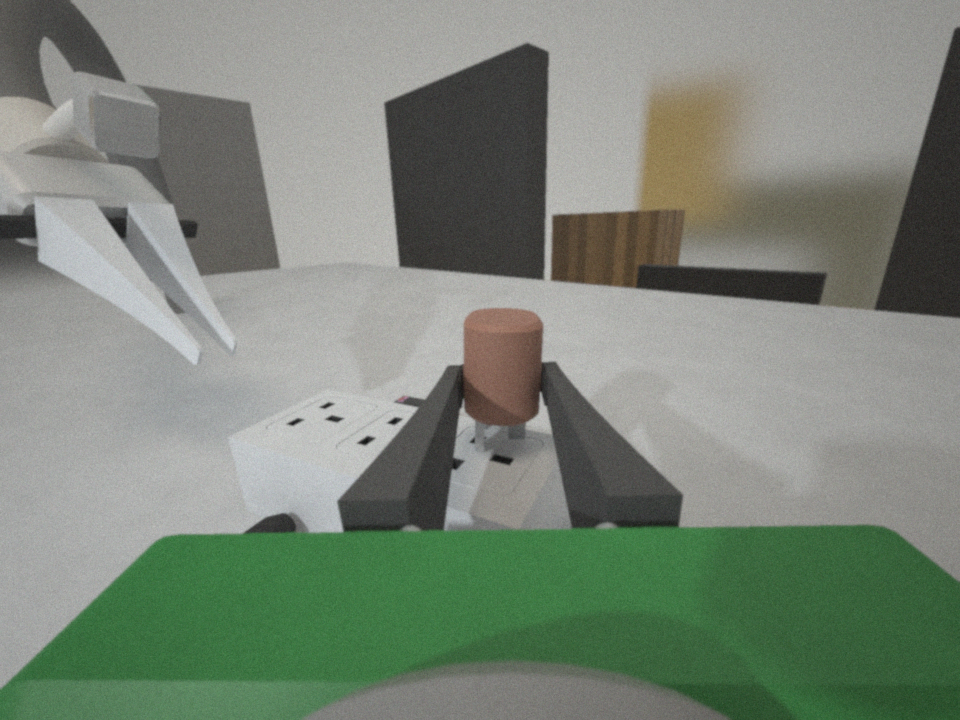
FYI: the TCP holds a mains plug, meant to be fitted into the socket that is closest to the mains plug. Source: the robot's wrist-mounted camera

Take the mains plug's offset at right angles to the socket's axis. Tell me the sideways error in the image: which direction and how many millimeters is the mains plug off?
Right, 6.8 mm
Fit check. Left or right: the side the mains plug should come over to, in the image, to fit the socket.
Left
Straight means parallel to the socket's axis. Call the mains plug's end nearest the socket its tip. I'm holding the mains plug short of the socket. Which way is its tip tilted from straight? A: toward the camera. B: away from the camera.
A
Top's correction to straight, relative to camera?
2° toward the camera.
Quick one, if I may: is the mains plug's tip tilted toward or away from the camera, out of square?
Toward
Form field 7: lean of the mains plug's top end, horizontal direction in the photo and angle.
Right, 2°
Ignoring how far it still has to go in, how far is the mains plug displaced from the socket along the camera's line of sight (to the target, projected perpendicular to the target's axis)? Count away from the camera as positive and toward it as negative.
+15.0 mm
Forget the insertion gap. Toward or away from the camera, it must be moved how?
Toward the camera
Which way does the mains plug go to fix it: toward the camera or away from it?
Toward the camera, 15.0 mm.
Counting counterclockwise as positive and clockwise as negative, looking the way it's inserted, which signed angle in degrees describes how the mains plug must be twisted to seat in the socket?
-24°
